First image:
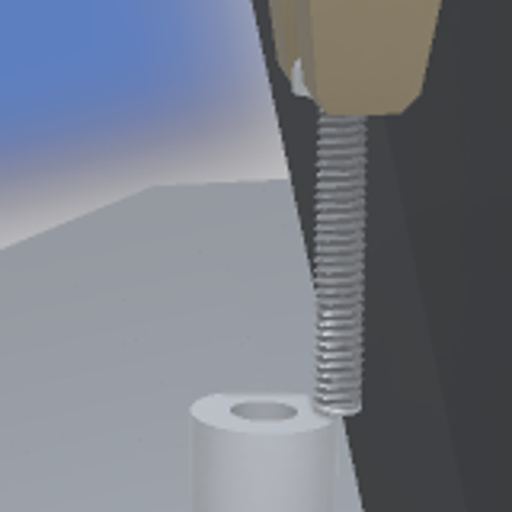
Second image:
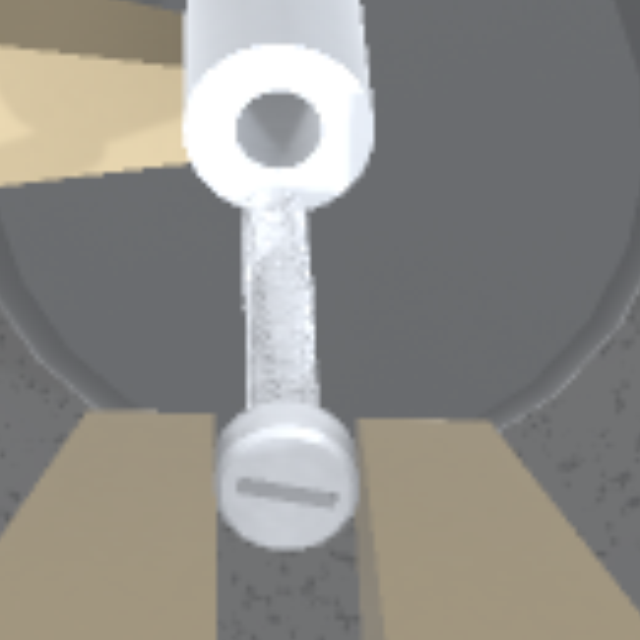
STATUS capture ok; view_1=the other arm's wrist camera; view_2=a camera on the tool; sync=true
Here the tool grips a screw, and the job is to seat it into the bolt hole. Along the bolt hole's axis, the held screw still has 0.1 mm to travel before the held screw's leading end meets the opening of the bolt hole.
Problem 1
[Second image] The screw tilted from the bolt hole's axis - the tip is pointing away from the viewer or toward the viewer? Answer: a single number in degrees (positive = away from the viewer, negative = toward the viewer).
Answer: 0
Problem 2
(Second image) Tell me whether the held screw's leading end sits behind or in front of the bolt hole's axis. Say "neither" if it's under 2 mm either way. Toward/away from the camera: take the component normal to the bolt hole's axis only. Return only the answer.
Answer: Behind
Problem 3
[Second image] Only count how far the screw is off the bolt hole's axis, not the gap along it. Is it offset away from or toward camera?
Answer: Away
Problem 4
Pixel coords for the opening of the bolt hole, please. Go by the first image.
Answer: (263, 411)
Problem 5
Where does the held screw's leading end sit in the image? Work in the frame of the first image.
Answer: (336, 408)
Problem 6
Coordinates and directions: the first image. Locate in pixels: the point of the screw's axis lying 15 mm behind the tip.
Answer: (341, 159)
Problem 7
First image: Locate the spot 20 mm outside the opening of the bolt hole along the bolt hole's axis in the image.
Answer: (268, 77)
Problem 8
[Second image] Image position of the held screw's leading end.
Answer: (275, 215)
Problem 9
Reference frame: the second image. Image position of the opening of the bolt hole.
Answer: (278, 130)
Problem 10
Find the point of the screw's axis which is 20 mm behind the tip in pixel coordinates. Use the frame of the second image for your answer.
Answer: (286, 479)
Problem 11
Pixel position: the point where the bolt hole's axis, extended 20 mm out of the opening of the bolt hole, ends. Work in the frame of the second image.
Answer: (290, 381)
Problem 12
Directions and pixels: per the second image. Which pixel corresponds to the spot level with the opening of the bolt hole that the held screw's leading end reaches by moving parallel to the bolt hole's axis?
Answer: (275, 213)
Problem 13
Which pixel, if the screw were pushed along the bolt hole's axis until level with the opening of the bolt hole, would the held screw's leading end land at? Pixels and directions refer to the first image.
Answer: (336, 411)
